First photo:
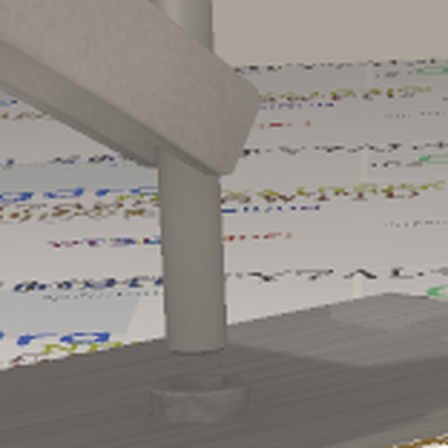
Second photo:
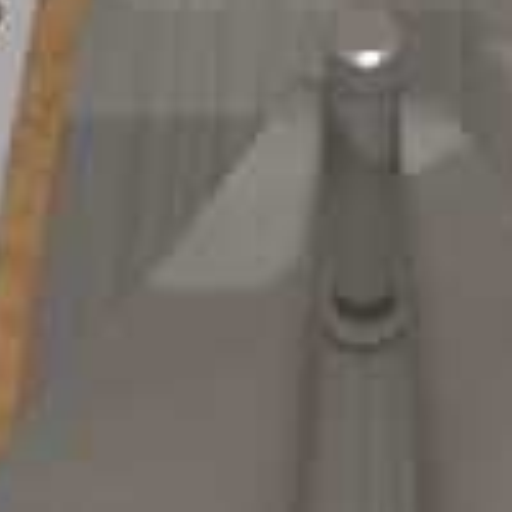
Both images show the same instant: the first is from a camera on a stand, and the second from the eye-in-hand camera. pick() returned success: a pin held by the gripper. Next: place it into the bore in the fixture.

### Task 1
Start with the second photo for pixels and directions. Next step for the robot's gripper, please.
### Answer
It's lined up and straight, so push it straight in.
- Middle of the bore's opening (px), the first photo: [199, 382]
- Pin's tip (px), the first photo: [197, 351]
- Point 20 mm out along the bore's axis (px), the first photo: [190, 194]
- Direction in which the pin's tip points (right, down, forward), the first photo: [0.05, 0.99, 0.10]
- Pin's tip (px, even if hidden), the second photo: [363, 279]
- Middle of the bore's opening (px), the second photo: [365, 296]
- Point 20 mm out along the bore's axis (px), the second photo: [365, 186]
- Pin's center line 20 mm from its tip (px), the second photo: [363, 166]
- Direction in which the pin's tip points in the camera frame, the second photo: [0.00, 0.65, 0.76]
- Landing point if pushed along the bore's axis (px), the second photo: [363, 296]
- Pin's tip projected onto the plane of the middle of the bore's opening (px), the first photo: [198, 382]
